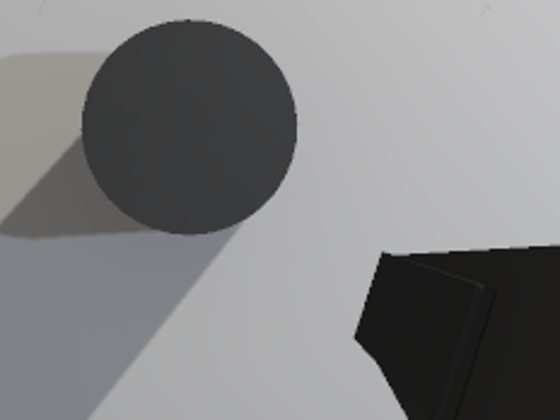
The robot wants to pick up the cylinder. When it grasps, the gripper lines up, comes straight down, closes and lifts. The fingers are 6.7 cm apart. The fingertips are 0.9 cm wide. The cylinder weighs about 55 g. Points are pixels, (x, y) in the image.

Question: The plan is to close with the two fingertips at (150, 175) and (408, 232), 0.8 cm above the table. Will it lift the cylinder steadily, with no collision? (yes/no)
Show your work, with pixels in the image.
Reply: Way in: a finger hits the cylinder at (140, 153).
Answer: no
